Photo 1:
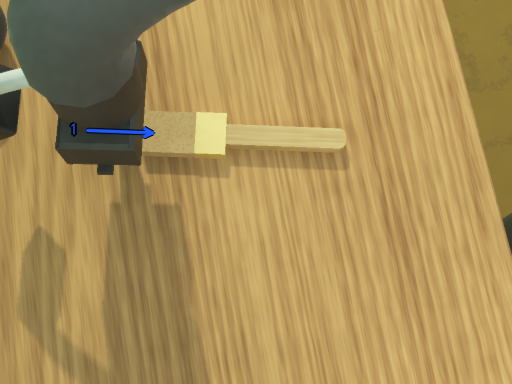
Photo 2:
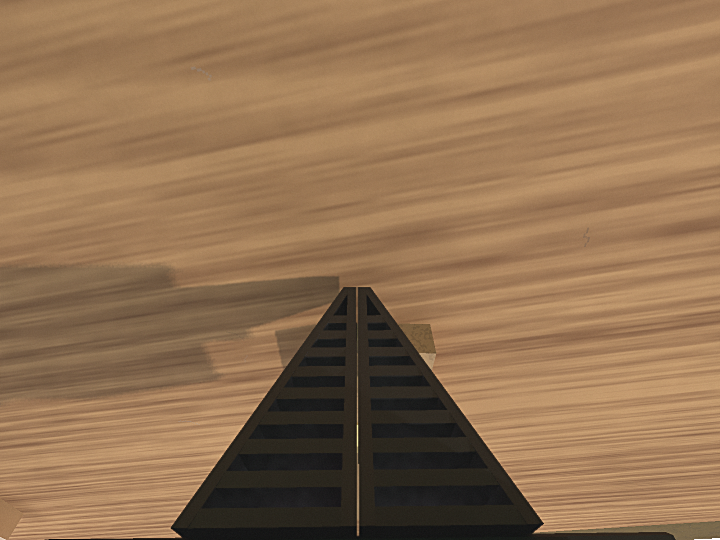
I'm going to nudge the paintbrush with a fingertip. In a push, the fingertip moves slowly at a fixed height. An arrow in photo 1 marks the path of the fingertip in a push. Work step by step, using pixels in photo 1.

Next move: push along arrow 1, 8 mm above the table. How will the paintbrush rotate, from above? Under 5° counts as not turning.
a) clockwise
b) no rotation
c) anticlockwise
Center of mass: [228, 136]
Path: [87, 130] to [152, 132]
The line of the push goes through the center of mass.
That leaves almost no lever to turn it.
Answer: b
